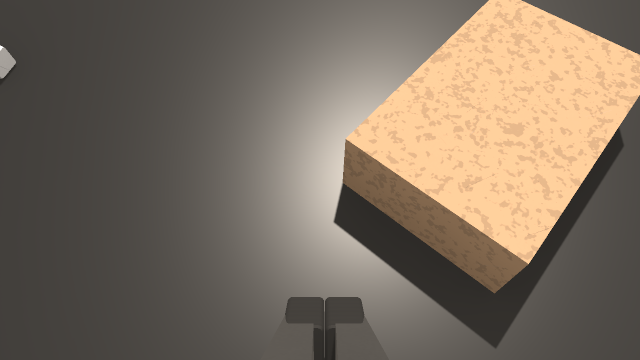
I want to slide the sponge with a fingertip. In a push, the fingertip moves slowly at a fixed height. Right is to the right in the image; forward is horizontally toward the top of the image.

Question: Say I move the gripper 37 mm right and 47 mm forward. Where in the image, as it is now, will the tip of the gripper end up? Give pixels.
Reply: [438, 180]

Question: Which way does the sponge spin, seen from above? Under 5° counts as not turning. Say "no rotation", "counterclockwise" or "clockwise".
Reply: no rotation

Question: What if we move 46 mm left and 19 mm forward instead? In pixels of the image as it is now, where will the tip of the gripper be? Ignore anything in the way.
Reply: [166, 263]

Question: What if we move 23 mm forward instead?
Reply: [324, 249]
